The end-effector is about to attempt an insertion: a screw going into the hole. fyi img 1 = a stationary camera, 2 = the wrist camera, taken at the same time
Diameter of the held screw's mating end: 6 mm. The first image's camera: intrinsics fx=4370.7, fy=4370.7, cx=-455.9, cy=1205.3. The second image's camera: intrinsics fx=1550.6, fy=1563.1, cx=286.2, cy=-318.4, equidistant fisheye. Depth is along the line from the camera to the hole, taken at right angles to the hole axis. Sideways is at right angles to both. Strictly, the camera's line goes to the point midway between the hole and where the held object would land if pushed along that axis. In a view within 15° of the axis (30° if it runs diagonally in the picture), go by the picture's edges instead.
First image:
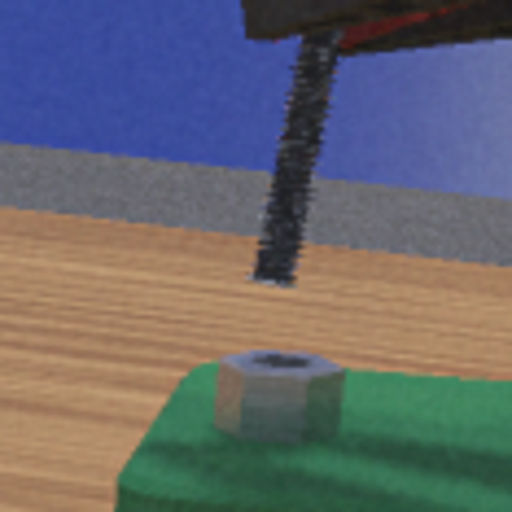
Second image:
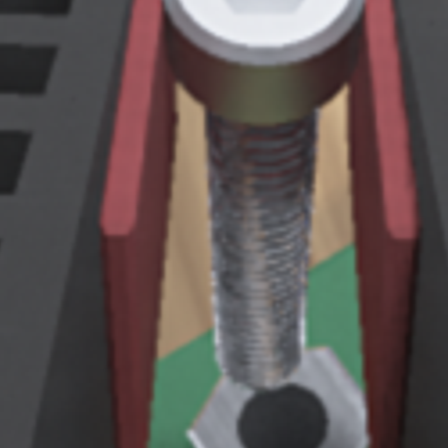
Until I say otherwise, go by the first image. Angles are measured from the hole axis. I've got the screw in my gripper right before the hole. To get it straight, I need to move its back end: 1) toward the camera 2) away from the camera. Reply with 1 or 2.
1
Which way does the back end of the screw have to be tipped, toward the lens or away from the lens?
Toward the lens
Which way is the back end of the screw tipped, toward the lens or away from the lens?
Away from the lens
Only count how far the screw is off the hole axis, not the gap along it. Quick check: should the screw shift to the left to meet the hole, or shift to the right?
It should shift to the right.
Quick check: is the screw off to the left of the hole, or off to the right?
It's off to the left.
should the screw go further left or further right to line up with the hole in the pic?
further right
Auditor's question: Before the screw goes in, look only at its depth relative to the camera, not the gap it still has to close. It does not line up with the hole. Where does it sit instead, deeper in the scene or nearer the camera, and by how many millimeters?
Deeper in the scene, 1.0 mm
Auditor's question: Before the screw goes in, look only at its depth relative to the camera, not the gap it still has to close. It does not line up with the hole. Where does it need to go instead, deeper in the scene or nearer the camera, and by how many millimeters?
Nearer the camera, 1.0 mm
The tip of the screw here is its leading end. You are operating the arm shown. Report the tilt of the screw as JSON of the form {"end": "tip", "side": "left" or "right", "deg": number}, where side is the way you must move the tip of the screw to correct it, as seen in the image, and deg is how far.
{"end": "tip", "side": "right", "deg": 6}
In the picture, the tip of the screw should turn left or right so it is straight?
right
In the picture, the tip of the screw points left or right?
left
